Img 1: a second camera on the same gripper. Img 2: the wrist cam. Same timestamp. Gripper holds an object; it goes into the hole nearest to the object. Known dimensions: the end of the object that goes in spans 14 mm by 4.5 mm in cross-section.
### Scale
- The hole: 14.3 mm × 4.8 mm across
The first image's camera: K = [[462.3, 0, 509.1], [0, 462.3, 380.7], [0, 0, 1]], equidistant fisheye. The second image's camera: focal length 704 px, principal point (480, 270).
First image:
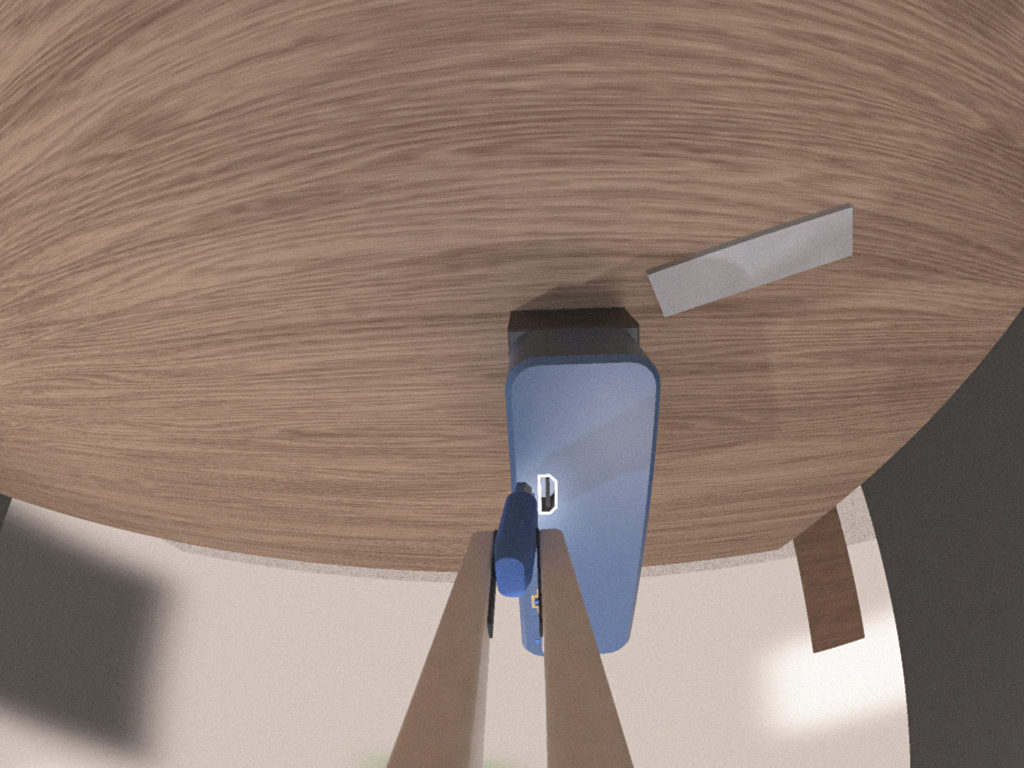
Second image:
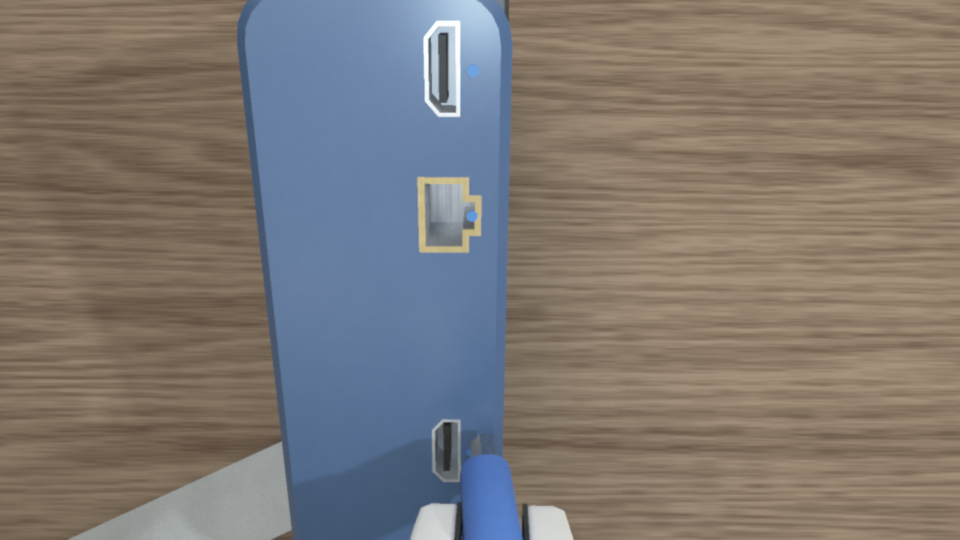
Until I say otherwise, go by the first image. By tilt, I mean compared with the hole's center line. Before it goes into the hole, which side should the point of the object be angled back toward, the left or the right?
It should be angled back toward the left.
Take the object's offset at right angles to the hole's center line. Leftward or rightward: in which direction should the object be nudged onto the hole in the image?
Rightward
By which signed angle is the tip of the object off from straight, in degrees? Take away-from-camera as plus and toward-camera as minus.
+1.7°
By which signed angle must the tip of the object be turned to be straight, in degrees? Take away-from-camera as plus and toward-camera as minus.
-1.7°
